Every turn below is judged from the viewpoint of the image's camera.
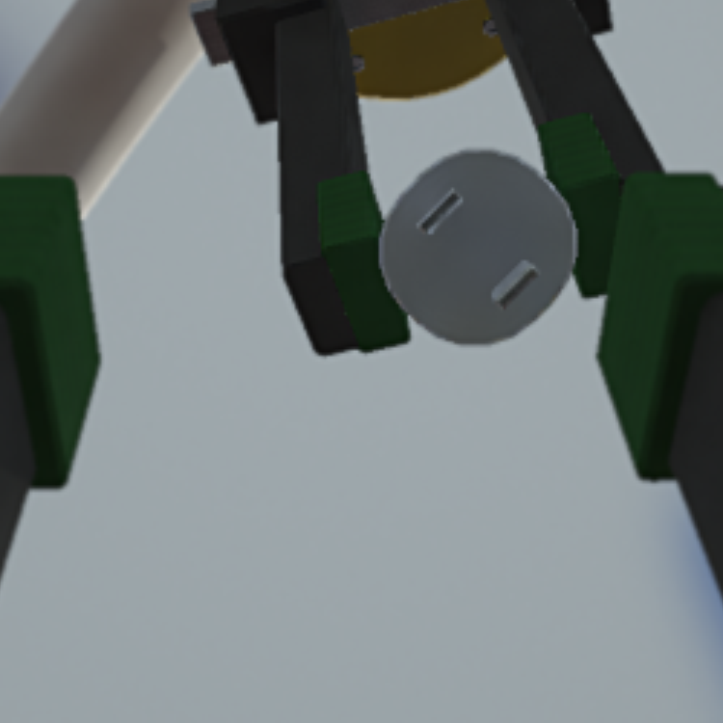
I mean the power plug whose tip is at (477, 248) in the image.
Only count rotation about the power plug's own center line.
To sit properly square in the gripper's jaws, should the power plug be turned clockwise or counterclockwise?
clockwise
